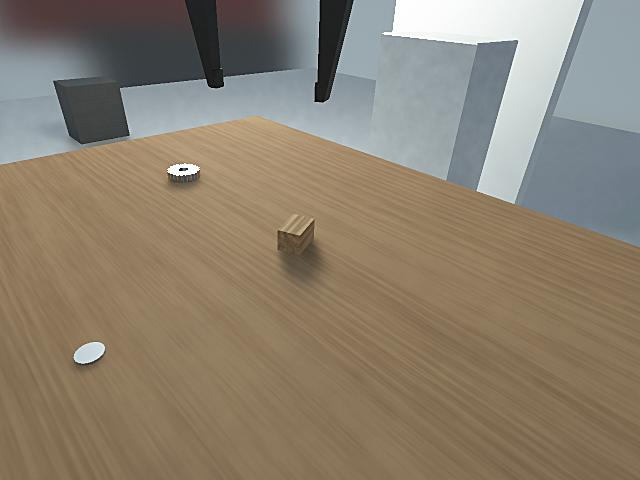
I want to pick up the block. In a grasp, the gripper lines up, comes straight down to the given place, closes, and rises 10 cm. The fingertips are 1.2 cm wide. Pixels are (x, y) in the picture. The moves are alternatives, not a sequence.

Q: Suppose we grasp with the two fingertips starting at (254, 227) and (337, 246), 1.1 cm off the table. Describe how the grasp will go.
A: It's held firmly, and lifts cleanly.

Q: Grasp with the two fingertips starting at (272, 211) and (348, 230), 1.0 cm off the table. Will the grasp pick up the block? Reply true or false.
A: false

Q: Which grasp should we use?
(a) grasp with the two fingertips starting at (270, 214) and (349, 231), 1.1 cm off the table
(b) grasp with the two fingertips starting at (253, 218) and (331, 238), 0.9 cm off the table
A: (b)

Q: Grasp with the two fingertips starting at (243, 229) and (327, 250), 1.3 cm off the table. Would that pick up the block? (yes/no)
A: yes

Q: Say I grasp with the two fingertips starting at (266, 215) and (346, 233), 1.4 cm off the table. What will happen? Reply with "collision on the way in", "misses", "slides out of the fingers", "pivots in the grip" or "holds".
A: holds

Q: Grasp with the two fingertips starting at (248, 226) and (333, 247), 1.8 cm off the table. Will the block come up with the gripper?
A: Yes

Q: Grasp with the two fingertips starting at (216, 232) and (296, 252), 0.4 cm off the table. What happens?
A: A finger hits the block on the way in.
